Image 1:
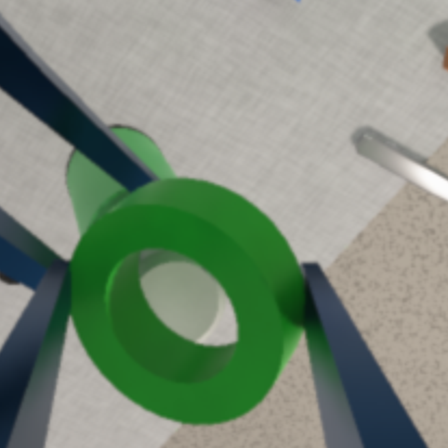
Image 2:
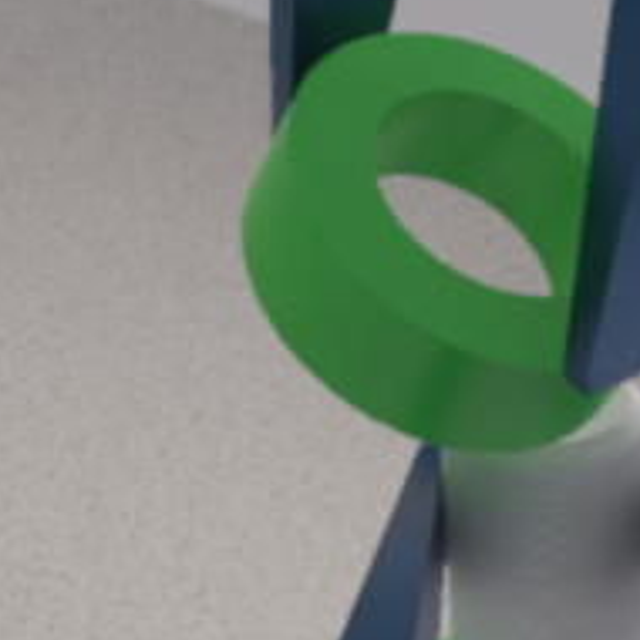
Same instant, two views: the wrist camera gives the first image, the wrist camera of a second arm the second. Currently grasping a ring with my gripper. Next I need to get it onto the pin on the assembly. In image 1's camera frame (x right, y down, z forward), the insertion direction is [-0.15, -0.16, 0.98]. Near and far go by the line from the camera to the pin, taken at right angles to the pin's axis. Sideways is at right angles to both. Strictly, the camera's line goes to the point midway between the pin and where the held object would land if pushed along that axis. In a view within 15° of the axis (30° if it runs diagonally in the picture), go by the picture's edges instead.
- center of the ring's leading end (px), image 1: (199, 282)
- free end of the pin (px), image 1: (174, 305)
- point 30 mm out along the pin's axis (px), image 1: (207, 380)
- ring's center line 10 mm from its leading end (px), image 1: (175, 309)
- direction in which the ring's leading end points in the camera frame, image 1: [0.45, -0.24, 0.86]
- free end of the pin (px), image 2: (544, 397)
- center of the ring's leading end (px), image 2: (440, 272)
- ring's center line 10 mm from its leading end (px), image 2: (484, 205)
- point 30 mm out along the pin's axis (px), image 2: (536, 123)
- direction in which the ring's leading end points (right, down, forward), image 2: [-0.45, 0.69, 0.57]
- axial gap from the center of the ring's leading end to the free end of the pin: 18 mm
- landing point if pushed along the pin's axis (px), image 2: (449, 436)
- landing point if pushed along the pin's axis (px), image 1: (180, 247)
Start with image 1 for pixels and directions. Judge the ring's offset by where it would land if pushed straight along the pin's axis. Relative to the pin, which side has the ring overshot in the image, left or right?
Right
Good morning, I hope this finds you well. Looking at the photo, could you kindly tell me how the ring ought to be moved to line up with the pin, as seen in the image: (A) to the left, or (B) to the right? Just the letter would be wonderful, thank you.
A
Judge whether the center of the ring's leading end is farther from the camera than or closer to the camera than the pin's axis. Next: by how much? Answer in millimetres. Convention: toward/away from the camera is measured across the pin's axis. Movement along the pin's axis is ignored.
10 mm closer
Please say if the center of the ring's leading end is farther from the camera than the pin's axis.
no
